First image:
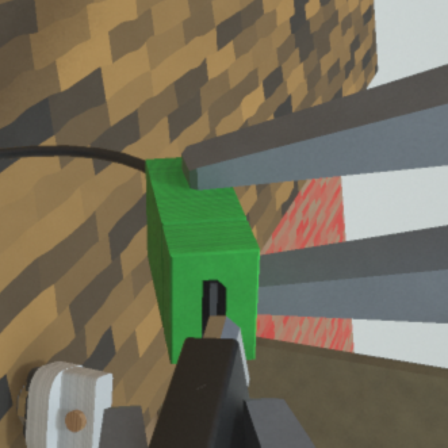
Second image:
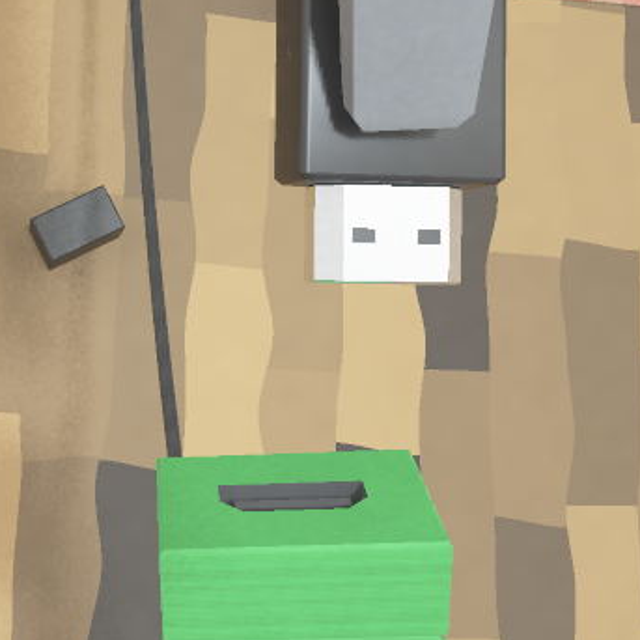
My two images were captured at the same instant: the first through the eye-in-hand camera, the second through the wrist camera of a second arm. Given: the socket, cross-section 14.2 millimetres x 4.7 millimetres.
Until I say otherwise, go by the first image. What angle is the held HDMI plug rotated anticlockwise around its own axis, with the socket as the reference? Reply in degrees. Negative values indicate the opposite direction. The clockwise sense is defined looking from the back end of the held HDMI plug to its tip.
11
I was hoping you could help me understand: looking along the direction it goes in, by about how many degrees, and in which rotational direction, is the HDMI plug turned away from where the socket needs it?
11° counterclockwise
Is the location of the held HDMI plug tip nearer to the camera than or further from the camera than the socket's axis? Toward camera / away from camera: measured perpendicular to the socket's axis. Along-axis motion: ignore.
nearer
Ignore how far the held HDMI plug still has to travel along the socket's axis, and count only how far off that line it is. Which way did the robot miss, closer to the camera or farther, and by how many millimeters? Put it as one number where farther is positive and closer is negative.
-9 mm
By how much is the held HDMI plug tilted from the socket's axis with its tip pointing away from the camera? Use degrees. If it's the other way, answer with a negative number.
9
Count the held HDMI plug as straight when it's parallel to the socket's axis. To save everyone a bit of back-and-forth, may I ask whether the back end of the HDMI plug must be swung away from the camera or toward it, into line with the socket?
Away
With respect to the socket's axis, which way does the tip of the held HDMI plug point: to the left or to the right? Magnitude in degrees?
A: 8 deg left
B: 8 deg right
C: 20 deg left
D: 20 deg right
D
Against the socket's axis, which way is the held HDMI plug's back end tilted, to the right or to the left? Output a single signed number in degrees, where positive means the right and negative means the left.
-20
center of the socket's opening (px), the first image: (214, 309)
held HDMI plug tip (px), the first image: (231, 352)
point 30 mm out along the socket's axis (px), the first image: (252, 434)
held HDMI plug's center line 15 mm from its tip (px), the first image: (214, 416)
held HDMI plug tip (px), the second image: (386, 283)
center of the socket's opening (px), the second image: (292, 496)
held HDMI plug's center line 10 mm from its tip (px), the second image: (387, 174)
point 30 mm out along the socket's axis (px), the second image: (292, 201)
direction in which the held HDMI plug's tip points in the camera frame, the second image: [-0.02, 1.00, -0.02]
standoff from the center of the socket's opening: 21 mm
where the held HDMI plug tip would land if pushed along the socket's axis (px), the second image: (380, 484)
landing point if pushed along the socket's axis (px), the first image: (206, 272)
